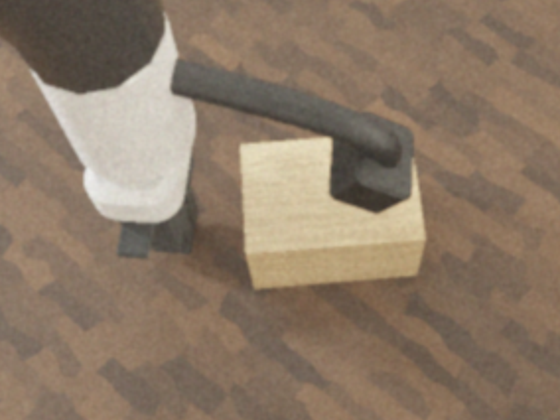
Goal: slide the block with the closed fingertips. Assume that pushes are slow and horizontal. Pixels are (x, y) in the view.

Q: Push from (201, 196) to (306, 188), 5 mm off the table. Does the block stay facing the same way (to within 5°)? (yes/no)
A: no
